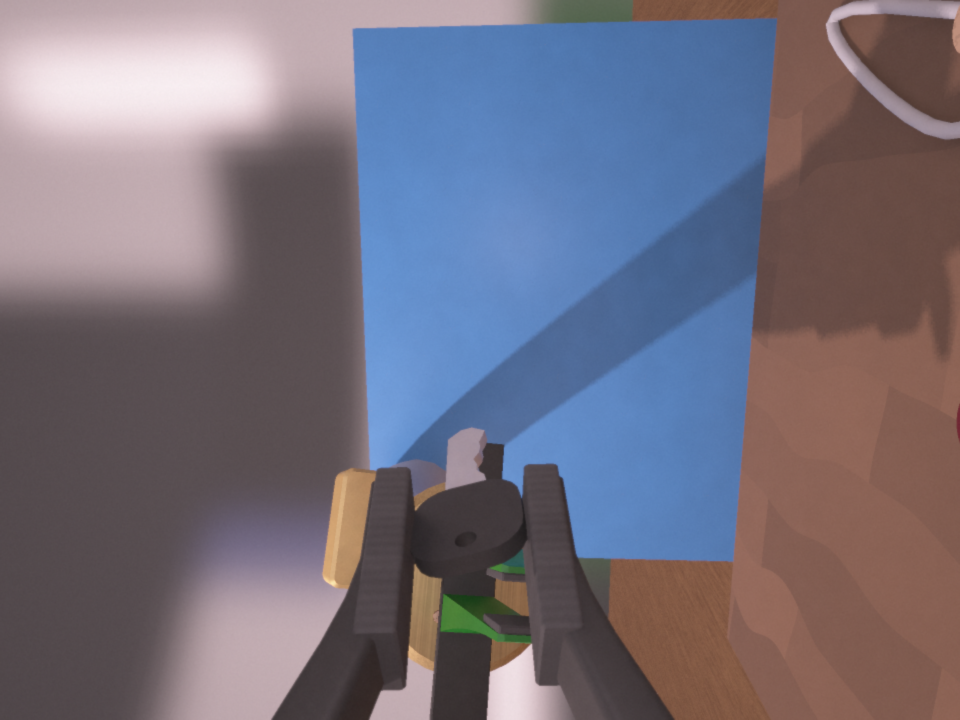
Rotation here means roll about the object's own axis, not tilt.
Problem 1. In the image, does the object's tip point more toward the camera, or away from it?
Away

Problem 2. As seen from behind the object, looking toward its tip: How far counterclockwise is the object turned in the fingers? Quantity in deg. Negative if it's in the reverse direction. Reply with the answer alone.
+14.9
